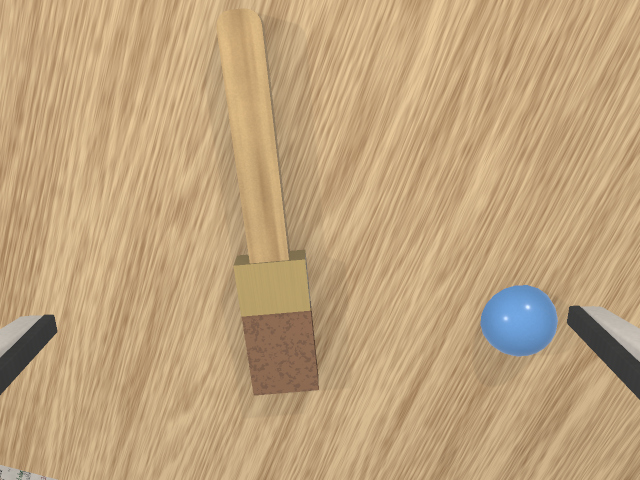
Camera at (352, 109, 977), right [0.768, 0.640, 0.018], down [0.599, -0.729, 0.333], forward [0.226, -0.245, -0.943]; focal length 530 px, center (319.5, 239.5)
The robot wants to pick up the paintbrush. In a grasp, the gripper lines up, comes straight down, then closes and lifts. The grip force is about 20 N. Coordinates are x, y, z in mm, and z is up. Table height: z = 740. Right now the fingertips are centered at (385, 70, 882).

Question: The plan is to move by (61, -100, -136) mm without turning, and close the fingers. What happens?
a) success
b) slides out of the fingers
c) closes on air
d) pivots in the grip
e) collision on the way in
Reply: c

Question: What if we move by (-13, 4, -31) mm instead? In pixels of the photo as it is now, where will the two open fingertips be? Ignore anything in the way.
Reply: (73, 221) and (486, 215)

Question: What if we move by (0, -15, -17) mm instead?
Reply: (55, 332) and (486, 325)
